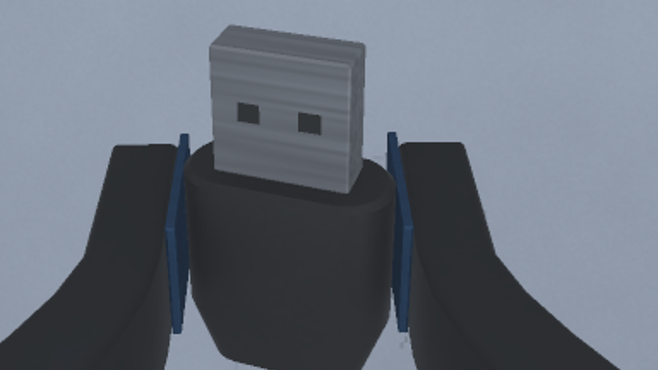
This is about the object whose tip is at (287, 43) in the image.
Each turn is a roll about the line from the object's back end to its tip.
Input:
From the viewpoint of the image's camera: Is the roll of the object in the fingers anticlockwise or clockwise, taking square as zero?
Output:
Clockwise

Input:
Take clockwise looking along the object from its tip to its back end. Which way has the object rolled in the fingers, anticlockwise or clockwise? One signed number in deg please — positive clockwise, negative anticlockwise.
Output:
+19
